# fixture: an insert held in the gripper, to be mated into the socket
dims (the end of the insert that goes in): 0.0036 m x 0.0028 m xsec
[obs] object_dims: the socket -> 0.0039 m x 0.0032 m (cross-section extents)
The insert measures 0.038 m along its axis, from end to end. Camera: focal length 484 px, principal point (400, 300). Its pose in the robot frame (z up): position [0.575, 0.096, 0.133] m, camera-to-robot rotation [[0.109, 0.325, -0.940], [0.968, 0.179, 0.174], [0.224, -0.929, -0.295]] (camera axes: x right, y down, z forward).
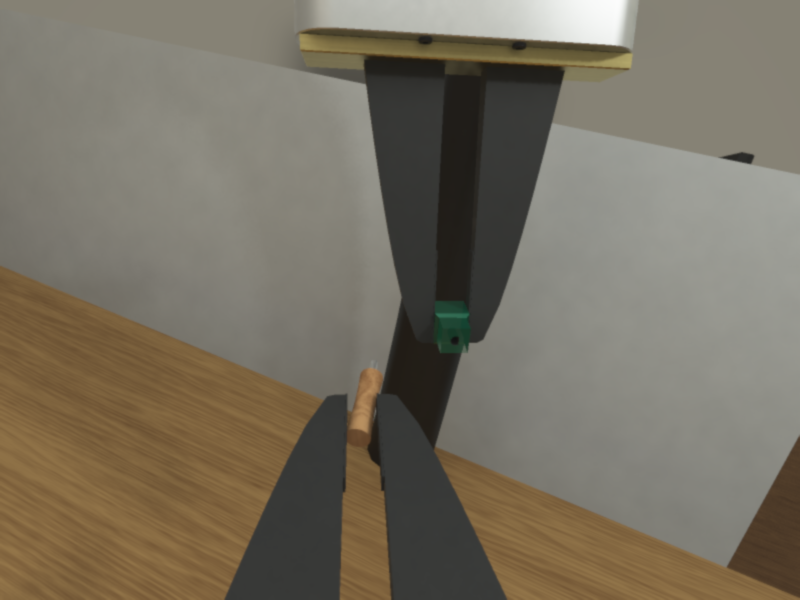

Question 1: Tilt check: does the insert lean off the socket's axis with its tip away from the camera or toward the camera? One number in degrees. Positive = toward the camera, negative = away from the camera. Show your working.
Tip at (374, 363)
30 mm back along its center line: (361, 420)
If it were straight, that would be at (378, 410)
The difference has a component of 8.1 px away from the camera
At about 2.32 px/mm, that's 8.1 / 2.32 = 3.5 mm
Its back end leans asin(3.5 / 30) = 7° that way, so its tip points toward the camera
So: 7
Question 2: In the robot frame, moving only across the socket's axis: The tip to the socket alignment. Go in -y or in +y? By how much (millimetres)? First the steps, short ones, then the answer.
Move right ≈ 33.7 mm, along [0.05, 0.91, 0.42]
Move away from the camera ≈ -0.2 mm, along [-0.10, 0.42, -0.90]
y: 33.7 × 0.91 + -0.2 × 0.42 = 30.6 mm
So: 30.6 mm +y
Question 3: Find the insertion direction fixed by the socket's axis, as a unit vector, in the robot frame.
[-0.99, 0.00, 0.11]
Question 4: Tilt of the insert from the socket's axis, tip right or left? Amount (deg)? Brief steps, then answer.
Tip at (374, 363)
30 mm back along its center line: (361, 420)
If it were straight, that would be at (378, 410)
The difference has a component of 19.2 px left
At about 2.87 px/mm, that's 19.2 / 2.87 = 6.7 mm
Its back end leans asin(6.7 / 30) = 13° that way, so its tip points right
So: 13 degrees right
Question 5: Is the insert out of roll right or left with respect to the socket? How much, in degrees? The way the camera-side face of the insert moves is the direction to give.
Hard to tell from this view: probably between 20 degrees left and 11 degrees right. I'd look again from closer, or from another side.
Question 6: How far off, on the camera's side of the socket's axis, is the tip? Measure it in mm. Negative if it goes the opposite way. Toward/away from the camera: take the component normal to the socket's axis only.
-0.2
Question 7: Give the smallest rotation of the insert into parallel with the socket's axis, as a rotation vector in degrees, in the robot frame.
[1, -12, 9]
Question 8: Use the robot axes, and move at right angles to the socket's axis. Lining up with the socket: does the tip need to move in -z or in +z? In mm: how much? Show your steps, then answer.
Move right ≈ 33.7 mm, along [0.05, 0.91, 0.42]
Move away from the camera ≈ -0.2 mm, along [-0.10, 0.42, -0.90]
z: 33.7 × 0.42 + -0.2 × -0.9 = 14.3 mm
So: 14.3 mm +z
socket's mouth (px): (455, 341)
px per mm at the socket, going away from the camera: 2.1
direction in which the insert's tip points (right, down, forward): [0.12, -0.56, 0.82]
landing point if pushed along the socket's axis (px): (374, 358)
